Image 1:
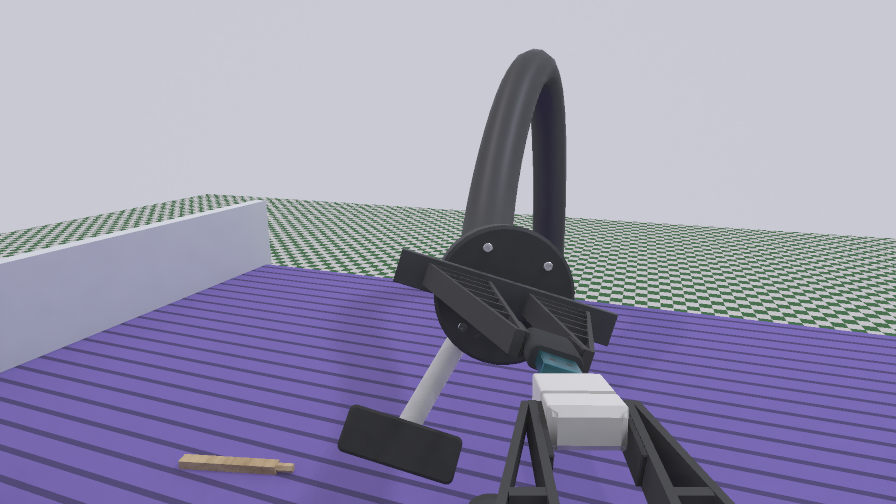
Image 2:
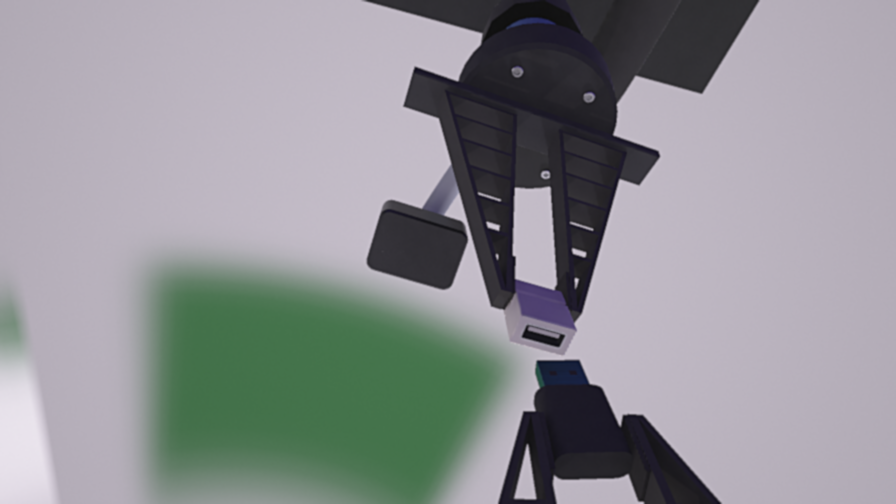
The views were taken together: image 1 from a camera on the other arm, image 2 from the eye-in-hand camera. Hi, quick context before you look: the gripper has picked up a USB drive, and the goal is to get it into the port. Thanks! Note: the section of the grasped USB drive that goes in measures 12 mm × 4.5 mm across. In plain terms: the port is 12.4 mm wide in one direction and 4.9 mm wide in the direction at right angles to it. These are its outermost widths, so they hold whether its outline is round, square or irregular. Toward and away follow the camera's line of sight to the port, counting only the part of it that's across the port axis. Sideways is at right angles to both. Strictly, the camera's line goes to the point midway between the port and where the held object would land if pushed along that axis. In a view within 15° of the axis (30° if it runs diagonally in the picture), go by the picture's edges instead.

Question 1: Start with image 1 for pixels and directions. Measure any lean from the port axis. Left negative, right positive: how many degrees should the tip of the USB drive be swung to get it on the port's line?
2°
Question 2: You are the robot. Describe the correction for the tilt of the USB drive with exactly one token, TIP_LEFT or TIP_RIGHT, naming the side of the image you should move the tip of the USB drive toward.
TIP_RIGHT
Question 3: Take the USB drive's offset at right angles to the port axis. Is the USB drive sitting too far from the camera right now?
Yes
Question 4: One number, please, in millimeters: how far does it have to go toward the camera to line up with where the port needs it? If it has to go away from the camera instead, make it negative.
+0.8 mm
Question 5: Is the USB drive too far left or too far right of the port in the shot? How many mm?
Right, 1.2 mm
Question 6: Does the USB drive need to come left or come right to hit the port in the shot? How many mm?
Left, 1.2 mm
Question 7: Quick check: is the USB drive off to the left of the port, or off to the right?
It's off to the right.
